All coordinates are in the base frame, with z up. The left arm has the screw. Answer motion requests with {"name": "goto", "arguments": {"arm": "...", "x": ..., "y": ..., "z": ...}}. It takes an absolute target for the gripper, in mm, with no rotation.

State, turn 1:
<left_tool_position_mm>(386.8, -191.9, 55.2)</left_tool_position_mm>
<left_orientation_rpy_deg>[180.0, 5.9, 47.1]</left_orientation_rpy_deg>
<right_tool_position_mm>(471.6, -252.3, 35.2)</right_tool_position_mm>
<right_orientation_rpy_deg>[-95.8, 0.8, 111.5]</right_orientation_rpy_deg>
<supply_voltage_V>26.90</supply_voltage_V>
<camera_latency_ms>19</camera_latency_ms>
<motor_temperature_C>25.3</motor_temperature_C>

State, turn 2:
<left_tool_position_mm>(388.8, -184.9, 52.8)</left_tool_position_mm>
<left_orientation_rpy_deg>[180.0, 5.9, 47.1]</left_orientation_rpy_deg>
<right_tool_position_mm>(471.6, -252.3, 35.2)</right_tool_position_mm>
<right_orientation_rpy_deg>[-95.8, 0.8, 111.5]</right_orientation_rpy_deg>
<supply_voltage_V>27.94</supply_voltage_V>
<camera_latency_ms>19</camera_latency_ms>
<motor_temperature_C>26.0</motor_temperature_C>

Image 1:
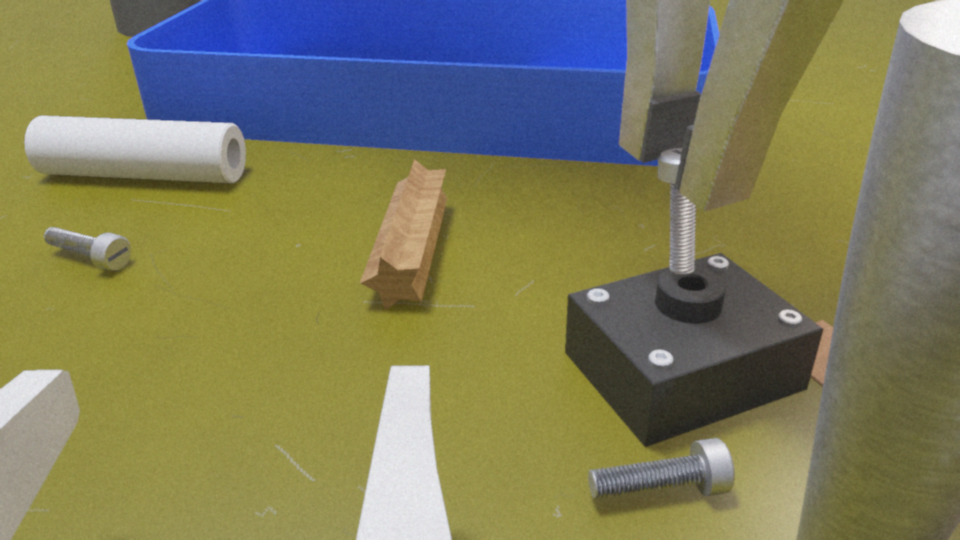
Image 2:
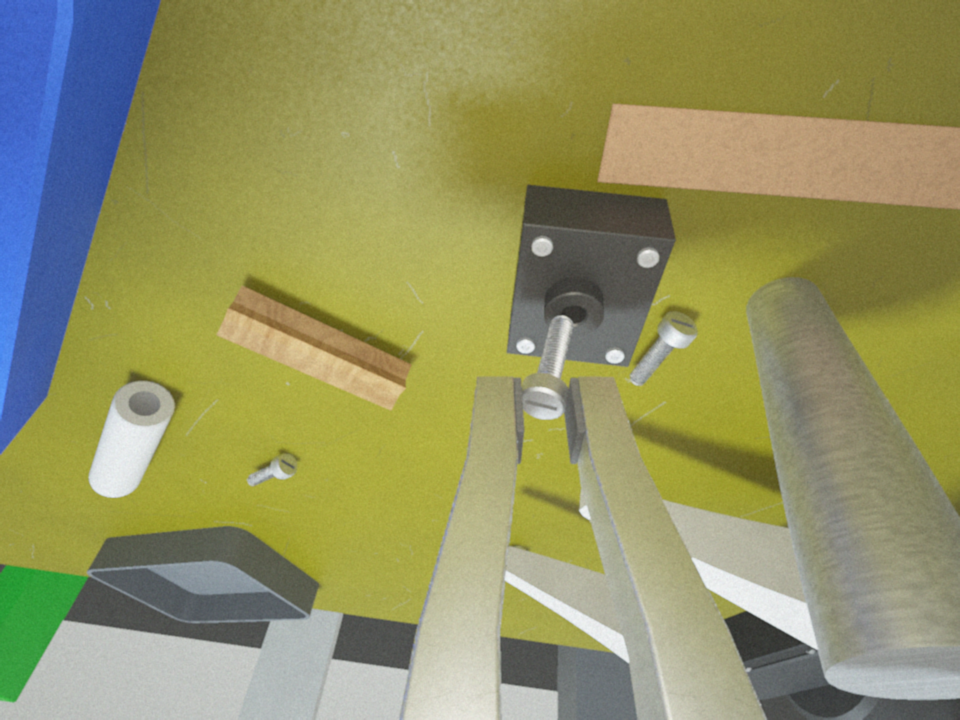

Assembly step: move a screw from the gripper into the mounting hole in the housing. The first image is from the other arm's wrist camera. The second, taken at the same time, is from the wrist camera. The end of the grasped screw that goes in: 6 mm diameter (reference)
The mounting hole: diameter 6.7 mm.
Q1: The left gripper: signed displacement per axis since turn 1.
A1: (2.0, 7.0, -2.4)

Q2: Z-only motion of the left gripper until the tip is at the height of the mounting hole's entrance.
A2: {"name": "goto", "arguments": {"arm": "left", "x": 388.8, "y": -184.9, "z": 50.6}}
